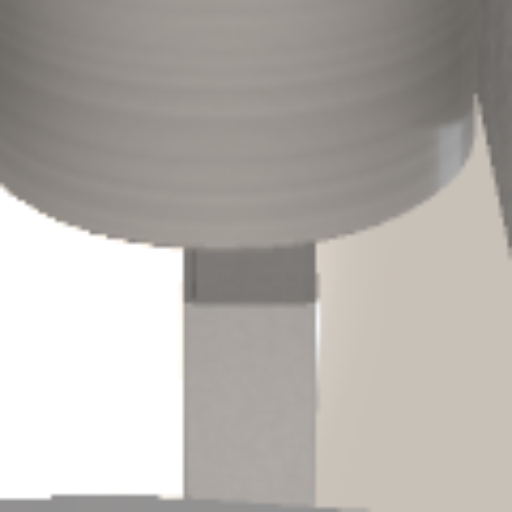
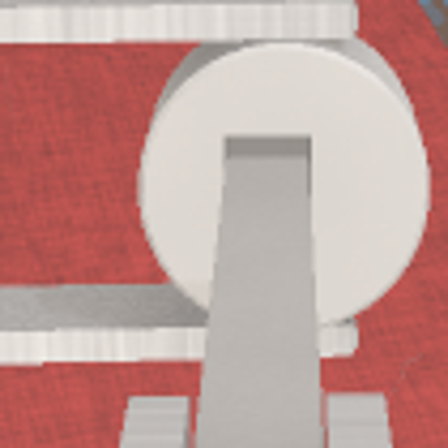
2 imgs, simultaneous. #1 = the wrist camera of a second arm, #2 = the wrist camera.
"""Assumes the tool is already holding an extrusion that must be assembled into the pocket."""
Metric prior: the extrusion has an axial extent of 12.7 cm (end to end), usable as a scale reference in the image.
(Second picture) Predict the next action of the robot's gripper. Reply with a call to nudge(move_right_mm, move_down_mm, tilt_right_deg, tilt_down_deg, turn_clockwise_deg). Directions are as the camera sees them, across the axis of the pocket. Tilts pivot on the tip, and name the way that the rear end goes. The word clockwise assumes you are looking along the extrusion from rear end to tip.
nudge(0.0, 0.0, 0, 0, 0)
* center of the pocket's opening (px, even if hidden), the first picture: (249, 144)
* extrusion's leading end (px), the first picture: (249, 269)
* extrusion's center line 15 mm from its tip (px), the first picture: (250, 439)
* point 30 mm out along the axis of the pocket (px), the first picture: (250, 489)
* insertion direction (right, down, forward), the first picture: [0.00, -0.94, -0.35]
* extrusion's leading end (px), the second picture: (267, 198)
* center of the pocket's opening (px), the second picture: (267, 179)
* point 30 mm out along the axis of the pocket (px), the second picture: (266, 240)
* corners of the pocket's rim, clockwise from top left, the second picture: (223, 136), (310, 135), (311, 221), (225, 222)
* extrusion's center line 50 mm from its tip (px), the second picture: (264, 318)
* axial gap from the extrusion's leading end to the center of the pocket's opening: 10.4 mm
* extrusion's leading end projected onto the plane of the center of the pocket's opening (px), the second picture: (267, 179)
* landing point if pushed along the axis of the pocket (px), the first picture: (249, 144)
